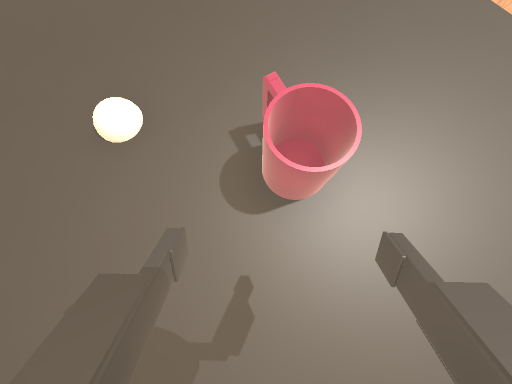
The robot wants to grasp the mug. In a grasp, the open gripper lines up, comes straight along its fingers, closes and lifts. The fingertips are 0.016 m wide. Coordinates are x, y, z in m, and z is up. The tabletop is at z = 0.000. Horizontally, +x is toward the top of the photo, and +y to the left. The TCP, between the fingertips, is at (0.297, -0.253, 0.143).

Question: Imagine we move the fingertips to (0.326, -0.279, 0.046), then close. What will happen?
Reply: The fingers miss it, and close on air.

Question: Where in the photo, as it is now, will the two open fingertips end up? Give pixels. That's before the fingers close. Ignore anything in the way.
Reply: (252, 211) and (351, 213)

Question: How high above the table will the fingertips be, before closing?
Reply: 0.046 m

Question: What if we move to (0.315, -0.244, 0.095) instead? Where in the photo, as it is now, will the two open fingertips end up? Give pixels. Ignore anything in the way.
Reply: (196, 216) and (326, 219)

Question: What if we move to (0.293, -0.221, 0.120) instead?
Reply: (140, 251) and (298, 255)
